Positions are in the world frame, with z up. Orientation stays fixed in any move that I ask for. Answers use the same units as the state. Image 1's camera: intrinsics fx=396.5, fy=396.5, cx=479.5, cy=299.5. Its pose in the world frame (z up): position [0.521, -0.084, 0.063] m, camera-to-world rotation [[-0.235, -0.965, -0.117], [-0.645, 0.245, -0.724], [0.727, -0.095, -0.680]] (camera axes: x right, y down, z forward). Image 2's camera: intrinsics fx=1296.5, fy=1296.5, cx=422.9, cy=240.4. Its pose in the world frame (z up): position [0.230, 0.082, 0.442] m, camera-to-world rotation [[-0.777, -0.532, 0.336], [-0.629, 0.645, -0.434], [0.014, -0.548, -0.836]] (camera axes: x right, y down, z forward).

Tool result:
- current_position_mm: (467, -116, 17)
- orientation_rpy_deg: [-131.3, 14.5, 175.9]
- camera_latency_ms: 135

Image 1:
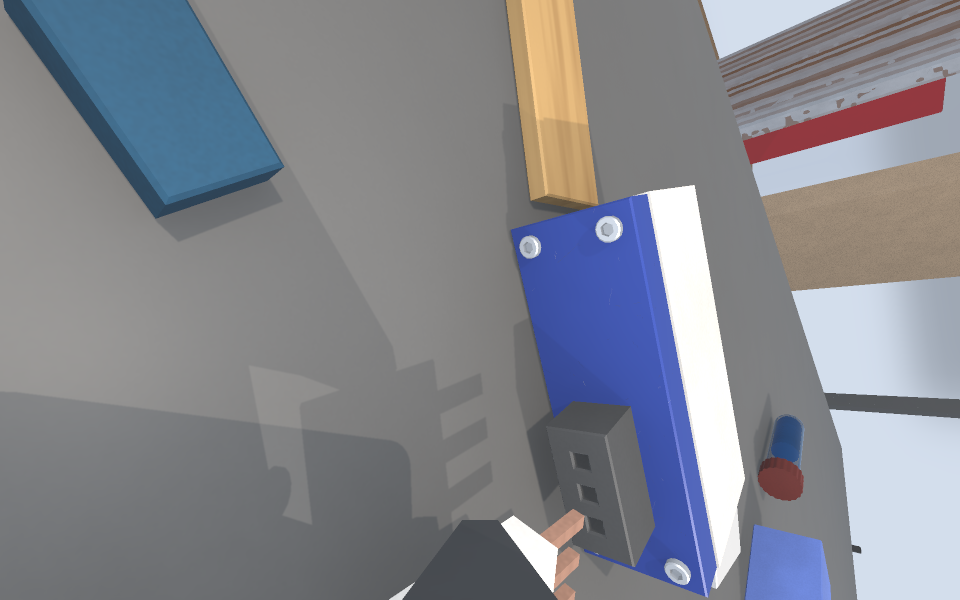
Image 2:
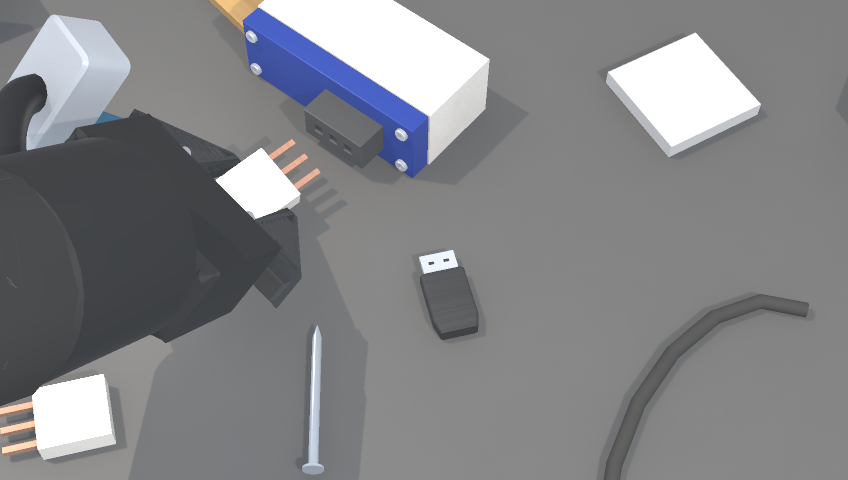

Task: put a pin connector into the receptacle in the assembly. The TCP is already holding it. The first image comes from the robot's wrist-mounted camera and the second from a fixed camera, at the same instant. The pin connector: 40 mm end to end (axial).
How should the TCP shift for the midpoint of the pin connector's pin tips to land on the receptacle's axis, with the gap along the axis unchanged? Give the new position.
(467, -116, 12)
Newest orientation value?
[-131.3, 14.5, 175.9]
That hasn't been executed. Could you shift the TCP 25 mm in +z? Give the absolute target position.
(467, -116, 42)
